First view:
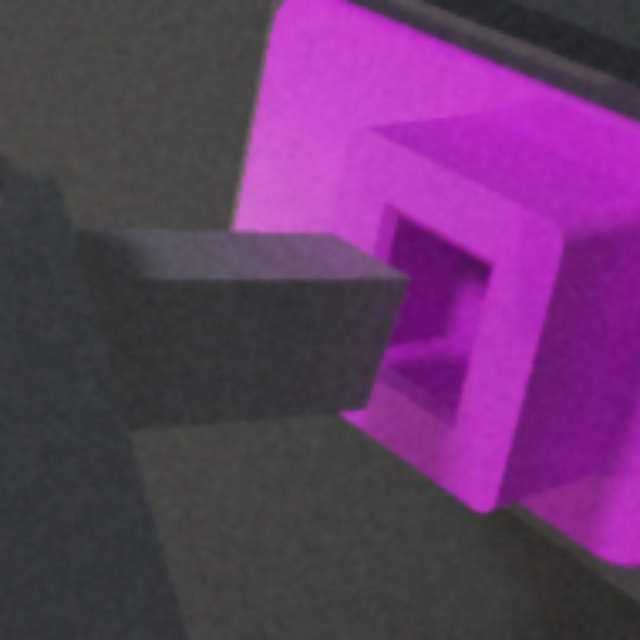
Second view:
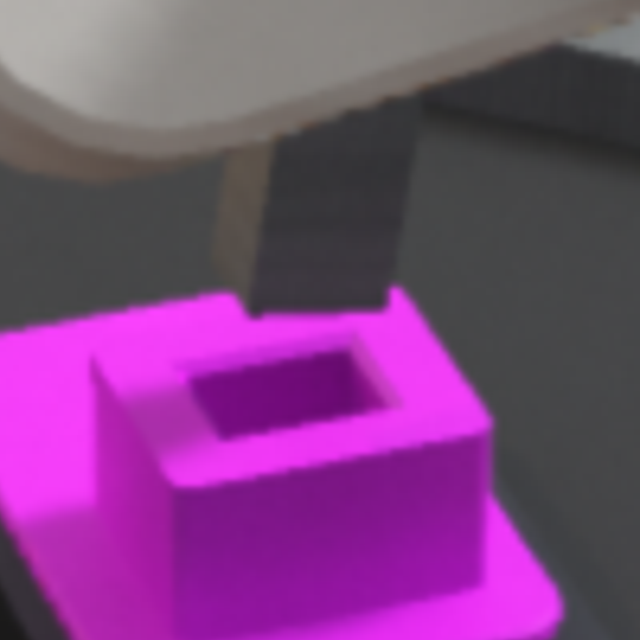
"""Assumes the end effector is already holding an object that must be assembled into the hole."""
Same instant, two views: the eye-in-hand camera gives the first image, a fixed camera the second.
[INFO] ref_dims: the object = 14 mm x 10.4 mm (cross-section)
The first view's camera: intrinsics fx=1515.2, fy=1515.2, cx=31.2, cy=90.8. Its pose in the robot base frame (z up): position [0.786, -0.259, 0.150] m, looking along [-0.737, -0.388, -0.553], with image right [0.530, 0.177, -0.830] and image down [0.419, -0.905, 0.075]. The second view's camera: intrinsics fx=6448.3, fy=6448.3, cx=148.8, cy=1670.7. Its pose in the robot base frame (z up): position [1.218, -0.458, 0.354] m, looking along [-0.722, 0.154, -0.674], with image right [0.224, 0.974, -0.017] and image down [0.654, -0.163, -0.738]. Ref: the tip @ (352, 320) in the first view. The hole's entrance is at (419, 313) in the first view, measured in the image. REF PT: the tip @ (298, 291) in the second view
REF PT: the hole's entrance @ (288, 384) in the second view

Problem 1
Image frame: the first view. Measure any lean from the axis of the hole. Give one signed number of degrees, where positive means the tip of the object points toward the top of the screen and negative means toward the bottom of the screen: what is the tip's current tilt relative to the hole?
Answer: -7
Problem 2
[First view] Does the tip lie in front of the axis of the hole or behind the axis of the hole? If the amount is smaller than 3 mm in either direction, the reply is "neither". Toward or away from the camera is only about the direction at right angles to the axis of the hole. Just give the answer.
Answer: neither
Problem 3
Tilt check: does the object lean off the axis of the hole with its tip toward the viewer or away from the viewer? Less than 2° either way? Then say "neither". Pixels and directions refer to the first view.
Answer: Away
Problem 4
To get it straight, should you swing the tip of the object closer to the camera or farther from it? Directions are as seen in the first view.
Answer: closer
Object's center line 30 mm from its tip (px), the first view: (119, 327)
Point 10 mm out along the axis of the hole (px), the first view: (348, 329)
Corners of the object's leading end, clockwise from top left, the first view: (338, 239), (409, 280), (366, 404), (299, 357)
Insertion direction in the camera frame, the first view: [0.83, -0.07, 0.55]
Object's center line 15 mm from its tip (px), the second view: (322, 144)
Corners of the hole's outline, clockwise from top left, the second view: (185, 366), (348, 336), (392, 403), (228, 434)
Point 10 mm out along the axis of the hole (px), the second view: (288, 291)
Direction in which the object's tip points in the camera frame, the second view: [-0.13, 0.76, 0.64]
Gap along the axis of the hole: 1.0 cm
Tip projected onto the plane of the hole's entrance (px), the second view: (298, 383)
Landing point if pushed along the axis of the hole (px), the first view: (421, 305)
